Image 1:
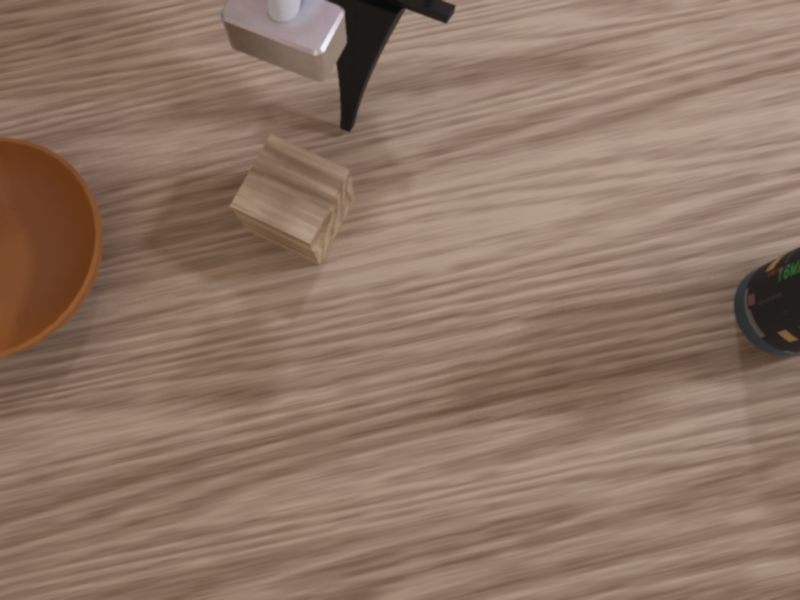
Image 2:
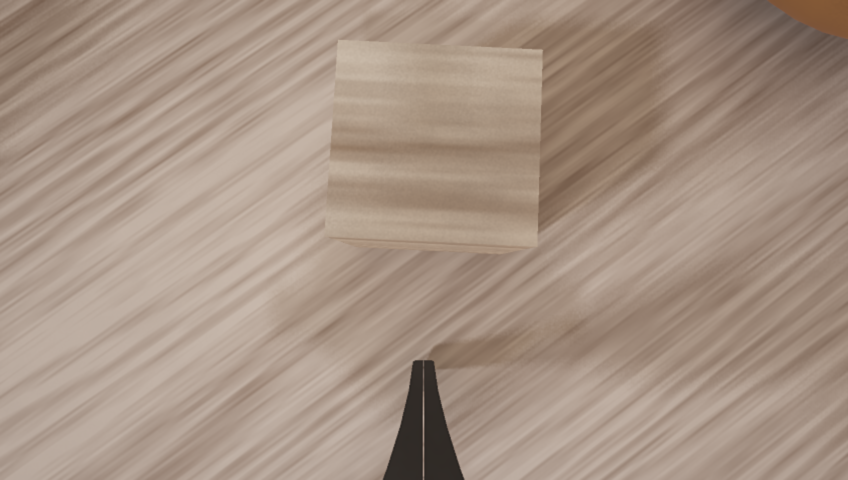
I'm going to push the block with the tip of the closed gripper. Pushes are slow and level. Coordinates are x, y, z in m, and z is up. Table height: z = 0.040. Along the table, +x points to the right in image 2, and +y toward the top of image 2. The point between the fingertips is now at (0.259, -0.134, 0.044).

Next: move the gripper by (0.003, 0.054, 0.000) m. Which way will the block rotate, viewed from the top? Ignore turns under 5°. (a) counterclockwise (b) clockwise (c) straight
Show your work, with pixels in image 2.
The push goes from (423, 366) to (431, 226).
In image 2, it goes mostly up.
The center of mass is at (433, 165). Projected to the push's height, it's at (431, 180).
The push's line passes through the center of mass.
Pushing up, through the center of mass, slides it with almost no turn.
Answer: c
